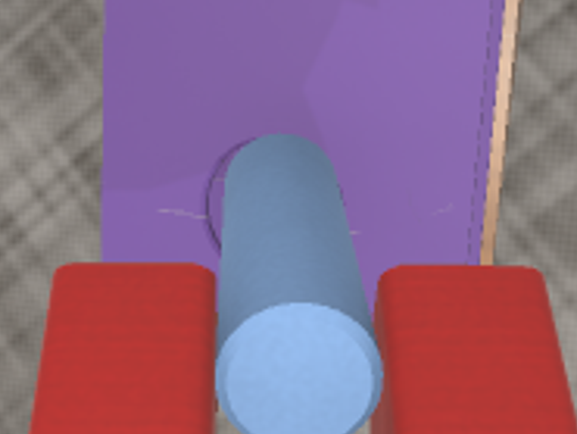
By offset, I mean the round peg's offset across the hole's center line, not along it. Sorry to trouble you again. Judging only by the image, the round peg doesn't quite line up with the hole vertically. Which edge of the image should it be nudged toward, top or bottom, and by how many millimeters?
Bottom, 3.6 mm

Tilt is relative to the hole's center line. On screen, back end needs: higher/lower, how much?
Higher, 8°

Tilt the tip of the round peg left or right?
Right

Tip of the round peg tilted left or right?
Left

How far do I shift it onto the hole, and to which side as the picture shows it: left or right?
1.8 mm to the left

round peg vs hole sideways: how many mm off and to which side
1.8 mm, right
